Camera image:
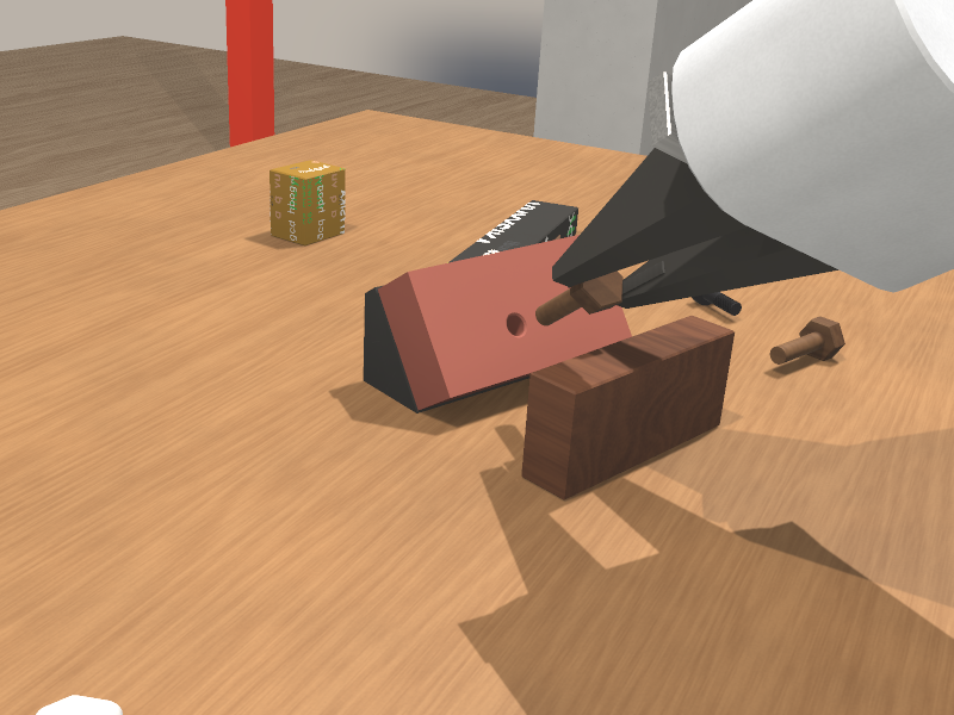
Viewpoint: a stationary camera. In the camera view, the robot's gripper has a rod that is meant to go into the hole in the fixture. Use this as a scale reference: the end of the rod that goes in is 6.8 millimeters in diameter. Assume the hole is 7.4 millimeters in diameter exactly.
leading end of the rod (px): (544, 315)
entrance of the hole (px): (516, 325)
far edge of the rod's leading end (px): (552, 312)
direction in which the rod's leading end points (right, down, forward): [-0.48, 0.28, 0.83]
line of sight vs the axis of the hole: 40.6 degrees
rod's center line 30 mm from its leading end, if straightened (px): (606, 288)
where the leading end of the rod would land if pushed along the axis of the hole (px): (509, 331)
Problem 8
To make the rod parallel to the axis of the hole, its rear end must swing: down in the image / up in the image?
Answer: down
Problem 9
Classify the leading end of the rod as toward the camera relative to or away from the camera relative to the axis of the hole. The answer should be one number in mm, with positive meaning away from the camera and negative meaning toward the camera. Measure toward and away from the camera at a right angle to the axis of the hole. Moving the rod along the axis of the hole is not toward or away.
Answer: -4
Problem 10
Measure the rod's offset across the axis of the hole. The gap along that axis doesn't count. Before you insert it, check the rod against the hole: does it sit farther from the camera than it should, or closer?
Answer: Closer
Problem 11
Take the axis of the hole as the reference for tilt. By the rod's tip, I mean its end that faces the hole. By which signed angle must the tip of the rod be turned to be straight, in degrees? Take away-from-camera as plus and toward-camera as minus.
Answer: -4.6°
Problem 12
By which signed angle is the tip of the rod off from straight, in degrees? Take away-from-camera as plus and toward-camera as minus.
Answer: +4.6°
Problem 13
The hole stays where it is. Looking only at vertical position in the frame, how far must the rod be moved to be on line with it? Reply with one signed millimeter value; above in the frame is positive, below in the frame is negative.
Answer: +1 mm
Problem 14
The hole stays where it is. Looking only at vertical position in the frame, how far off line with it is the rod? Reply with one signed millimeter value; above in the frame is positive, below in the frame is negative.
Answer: -1 mm
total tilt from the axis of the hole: 5.9 degrees
